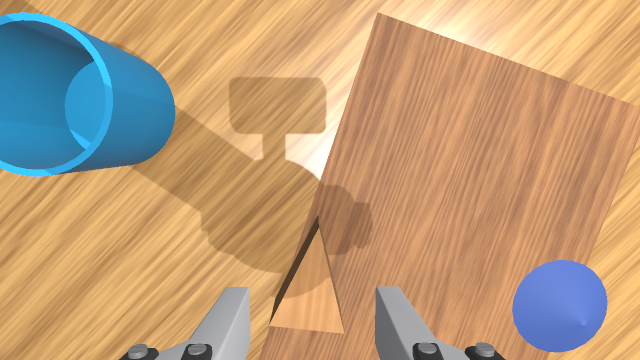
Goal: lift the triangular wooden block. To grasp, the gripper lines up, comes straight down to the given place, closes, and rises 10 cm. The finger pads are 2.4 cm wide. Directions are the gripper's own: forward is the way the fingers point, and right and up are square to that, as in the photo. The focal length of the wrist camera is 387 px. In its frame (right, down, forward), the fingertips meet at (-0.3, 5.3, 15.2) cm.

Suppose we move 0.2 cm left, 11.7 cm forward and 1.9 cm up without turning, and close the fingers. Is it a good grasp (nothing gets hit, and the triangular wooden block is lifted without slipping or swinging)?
Yes

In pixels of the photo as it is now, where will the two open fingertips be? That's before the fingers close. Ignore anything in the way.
(275, 213) and (346, 213)

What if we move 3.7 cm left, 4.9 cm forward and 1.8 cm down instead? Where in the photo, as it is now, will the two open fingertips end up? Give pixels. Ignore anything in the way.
(194, 308) and (288, 307)

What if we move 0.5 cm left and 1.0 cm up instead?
(237, 291) and (363, 290)

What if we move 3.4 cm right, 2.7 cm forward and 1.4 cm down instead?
(332, 318) and (437, 318)

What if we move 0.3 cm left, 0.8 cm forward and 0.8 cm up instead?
(246, 289) and (366, 288)

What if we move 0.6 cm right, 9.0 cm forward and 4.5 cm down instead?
(283, 320) and (360, 320)

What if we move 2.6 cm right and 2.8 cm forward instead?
(317, 289) and (422, 288)
